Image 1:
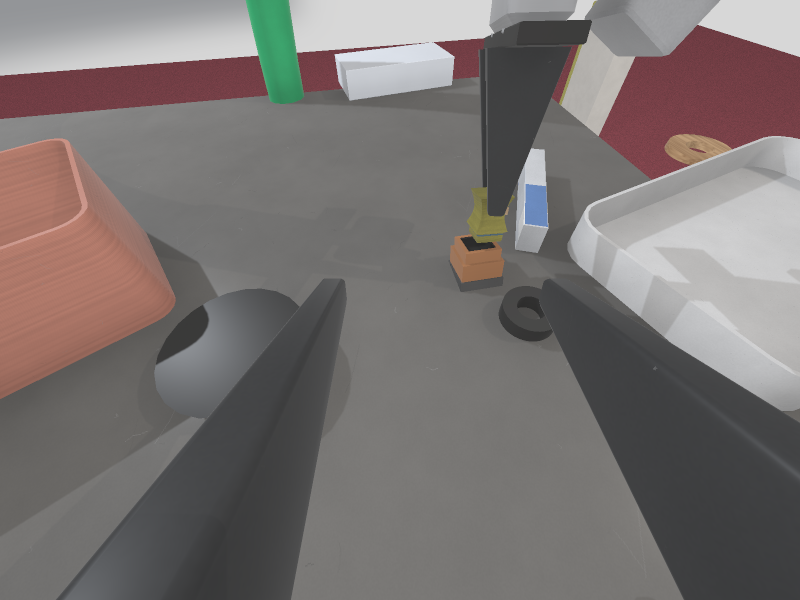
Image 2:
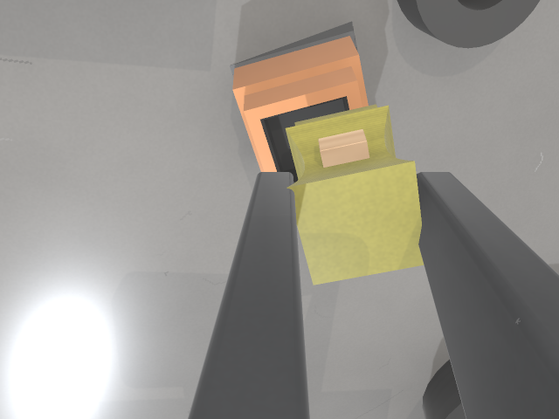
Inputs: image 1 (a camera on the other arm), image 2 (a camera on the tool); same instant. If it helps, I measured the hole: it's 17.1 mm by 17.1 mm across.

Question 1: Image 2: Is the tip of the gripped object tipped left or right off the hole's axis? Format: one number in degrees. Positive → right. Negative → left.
+1
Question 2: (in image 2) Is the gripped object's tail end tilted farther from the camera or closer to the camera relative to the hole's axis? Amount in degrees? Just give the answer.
Closer, 3 deg
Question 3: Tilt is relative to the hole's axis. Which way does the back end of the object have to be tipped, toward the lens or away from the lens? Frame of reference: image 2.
Away from the lens
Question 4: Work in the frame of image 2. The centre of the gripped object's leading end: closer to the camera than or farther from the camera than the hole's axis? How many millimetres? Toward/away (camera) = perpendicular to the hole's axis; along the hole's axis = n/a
Closer, 2 mm
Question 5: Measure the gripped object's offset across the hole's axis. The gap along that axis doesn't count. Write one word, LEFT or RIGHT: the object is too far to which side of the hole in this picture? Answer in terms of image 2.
RIGHT
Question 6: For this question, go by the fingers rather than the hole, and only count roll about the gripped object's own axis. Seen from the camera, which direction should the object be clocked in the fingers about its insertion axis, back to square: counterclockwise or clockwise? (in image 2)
clockwise
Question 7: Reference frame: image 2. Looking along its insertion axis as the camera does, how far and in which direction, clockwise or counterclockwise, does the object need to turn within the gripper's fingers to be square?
It needs to turn 14° clockwise in the fingers.
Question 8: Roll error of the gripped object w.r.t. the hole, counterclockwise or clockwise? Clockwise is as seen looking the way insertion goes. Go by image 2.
Clockwise
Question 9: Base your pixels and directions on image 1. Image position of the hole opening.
(477, 242)
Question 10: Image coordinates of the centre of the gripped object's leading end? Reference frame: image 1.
(484, 236)
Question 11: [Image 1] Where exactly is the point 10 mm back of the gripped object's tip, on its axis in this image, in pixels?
(487, 221)
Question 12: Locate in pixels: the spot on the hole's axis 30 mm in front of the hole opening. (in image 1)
(482, 198)
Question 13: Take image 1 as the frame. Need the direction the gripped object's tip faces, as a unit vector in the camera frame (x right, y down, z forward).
[0.01, 0.79, 0.61]
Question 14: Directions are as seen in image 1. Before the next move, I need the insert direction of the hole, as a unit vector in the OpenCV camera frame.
[0.06, 0.77, 0.64]
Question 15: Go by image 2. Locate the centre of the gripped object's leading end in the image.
(341, 147)
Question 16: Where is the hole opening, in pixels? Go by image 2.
(313, 145)
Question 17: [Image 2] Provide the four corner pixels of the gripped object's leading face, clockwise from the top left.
(297, 122), (373, 104), (383, 171), (312, 186)
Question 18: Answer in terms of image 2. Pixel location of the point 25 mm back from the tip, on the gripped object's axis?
(357, 216)
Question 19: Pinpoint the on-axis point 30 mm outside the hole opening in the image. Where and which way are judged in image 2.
(329, 231)
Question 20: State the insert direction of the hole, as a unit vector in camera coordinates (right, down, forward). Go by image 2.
[-0.04, -0.58, 0.81]
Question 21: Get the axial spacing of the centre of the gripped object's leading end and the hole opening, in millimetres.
7 mm
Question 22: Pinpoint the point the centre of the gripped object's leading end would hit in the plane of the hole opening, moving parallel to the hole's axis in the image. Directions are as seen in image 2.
(337, 131)
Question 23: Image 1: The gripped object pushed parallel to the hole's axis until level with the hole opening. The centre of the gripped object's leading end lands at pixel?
(483, 246)
